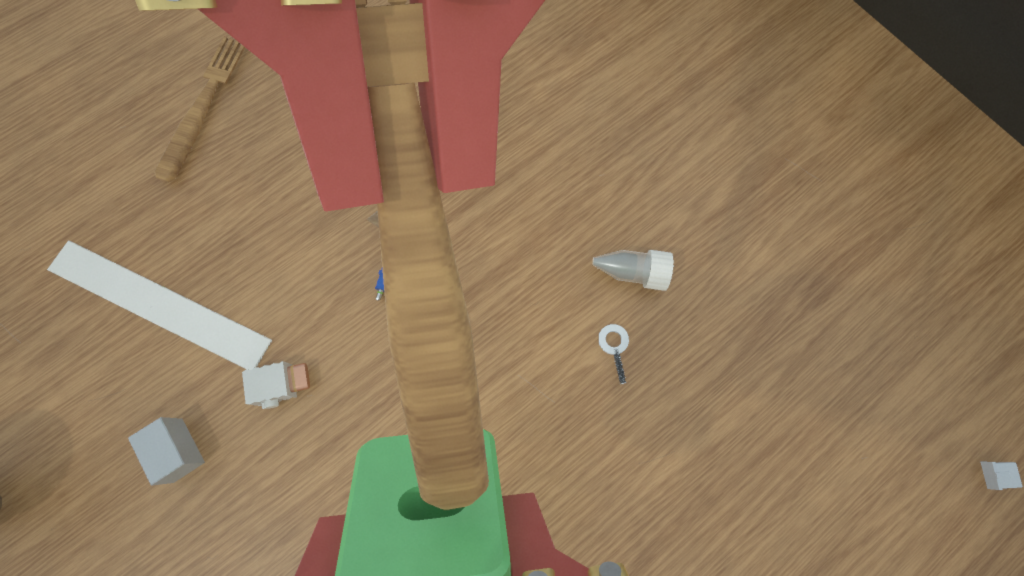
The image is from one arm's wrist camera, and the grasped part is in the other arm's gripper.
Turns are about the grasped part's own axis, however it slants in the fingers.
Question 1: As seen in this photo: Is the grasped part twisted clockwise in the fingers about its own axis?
Yes

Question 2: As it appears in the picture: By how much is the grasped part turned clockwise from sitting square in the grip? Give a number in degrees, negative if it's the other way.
15

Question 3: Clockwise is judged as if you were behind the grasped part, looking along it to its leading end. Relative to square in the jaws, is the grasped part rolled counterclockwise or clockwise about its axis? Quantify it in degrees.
Clockwise, 15°
